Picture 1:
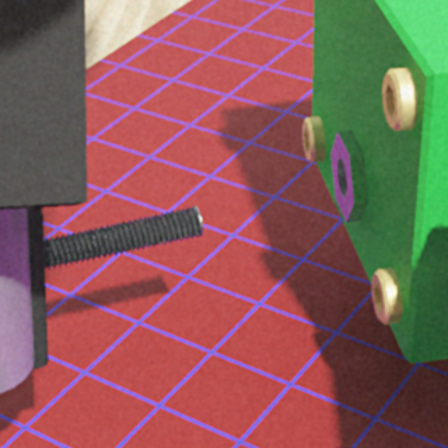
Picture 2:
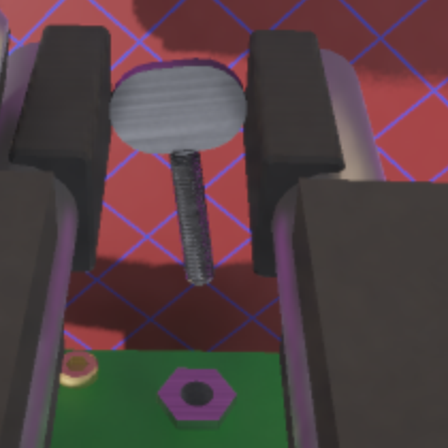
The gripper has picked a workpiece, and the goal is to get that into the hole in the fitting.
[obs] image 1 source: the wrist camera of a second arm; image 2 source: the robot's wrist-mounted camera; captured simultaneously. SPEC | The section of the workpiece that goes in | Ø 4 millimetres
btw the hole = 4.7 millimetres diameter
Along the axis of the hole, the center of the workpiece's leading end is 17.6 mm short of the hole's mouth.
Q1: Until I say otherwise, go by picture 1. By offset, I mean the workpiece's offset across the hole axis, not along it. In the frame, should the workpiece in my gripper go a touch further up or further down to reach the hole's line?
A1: up
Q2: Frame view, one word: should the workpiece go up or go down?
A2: up
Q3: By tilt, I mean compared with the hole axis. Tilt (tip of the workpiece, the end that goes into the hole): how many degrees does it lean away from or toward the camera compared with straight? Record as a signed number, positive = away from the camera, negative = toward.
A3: 6°
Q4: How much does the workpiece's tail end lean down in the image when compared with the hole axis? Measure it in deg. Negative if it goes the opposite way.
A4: 5
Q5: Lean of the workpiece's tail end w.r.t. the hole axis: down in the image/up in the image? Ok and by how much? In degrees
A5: 5° down
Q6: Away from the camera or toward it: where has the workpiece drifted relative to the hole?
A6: Away from it
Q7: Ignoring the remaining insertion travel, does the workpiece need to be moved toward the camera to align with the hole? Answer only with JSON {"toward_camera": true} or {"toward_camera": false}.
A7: {"toward_camera": true}
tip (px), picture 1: (199, 221)
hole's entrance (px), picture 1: (342, 177)
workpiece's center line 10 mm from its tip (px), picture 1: (119, 238)
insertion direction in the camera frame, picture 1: [0.99, -0.13, 0.08]
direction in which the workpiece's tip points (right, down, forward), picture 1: [0.96, -0.21, 0.18]
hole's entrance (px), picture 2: (196, 393)
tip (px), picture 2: (200, 276)
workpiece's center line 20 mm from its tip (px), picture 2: (183, 148)
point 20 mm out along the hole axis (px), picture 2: (201, 280)
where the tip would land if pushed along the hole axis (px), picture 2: (196, 373)
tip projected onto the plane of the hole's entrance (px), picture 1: (341, 203)
